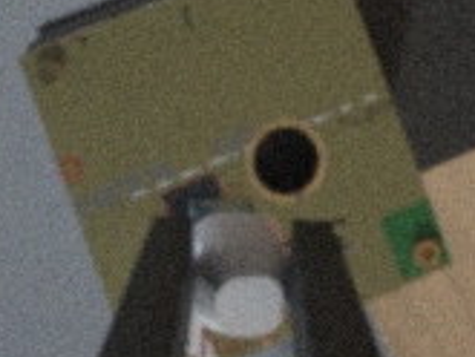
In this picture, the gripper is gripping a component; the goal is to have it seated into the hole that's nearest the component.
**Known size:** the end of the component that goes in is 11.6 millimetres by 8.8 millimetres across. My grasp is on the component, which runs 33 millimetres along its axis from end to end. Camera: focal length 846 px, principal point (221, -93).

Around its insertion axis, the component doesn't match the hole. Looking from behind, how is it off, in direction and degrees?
Clockwise by 21°
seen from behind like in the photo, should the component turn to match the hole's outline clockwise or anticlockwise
anticlockwise
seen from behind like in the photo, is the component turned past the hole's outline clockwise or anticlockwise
clockwise
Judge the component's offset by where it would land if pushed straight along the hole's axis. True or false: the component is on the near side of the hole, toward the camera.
True
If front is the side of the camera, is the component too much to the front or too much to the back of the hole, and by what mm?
Too much to the front, 3.4 mm.
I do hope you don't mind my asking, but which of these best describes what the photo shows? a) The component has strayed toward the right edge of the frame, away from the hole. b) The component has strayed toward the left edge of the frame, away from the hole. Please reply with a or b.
a
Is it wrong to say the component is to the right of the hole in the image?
No
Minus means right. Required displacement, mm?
4.0 mm
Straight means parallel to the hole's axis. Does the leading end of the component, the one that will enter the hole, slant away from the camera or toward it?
toward
